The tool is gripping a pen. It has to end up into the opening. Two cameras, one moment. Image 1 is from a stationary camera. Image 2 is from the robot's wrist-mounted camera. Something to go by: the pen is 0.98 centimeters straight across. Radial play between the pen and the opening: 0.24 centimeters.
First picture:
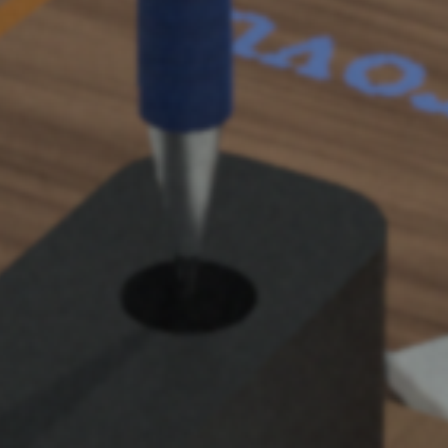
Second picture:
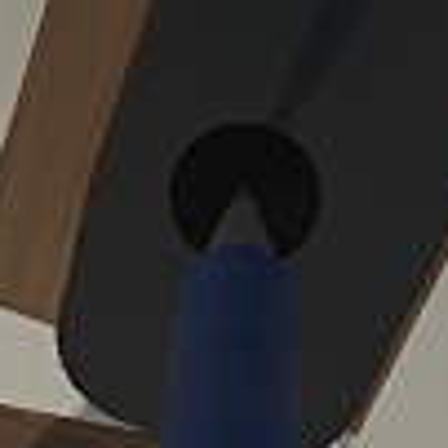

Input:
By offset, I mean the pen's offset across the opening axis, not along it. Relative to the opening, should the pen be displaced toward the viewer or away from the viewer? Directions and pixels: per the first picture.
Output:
Away from the viewer
